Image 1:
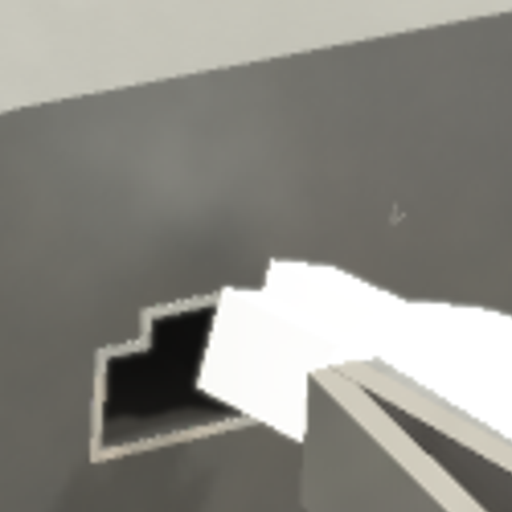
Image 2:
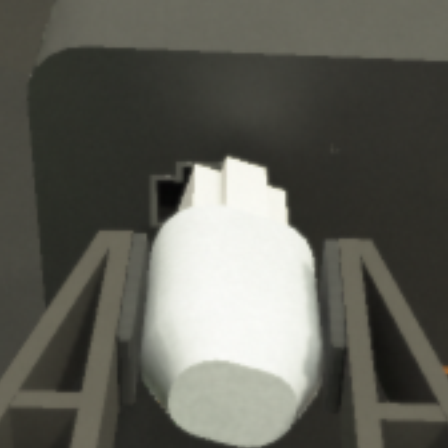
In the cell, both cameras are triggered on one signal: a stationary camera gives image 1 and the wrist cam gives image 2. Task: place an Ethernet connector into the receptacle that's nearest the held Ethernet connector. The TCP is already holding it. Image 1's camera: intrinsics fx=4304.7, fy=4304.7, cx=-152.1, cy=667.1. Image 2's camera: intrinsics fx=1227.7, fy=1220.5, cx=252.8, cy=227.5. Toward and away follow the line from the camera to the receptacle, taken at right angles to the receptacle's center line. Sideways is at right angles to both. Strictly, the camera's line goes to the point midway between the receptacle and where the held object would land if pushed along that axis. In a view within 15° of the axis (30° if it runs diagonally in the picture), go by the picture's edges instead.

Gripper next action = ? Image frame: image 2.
Swing the Ethernet connector's back end 7 degrees away from the viewer, pivoting on its tip. Roll it 17 degrees anticlockwise, as seen from its back end. Move the Ethernet connector 3.7 mm to the left and 4.9 mm away from the viewer. Then slide it straight in.
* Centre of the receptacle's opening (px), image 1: (178, 387)
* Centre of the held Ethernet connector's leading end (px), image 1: (278, 344)
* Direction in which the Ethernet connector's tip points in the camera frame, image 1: [-0.51, -0.35, 0.79]
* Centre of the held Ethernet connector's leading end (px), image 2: (231, 199)
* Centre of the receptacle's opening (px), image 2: (202, 203)
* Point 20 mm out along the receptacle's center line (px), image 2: (193, 303)
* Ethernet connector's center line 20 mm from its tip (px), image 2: (232, 287)
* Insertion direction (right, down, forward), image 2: [0.02, -0.61, 0.80]
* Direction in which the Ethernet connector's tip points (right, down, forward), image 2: [-0.02, -0.51, 0.86]
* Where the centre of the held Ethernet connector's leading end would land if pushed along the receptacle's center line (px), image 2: (232, 174)
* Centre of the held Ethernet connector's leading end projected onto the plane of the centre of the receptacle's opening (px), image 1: (233, 311)
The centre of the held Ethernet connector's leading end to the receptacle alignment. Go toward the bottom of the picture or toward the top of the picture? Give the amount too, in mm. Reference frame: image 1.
6.1 mm down
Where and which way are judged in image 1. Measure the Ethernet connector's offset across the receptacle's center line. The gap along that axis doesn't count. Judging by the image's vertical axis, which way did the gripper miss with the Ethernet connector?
Up
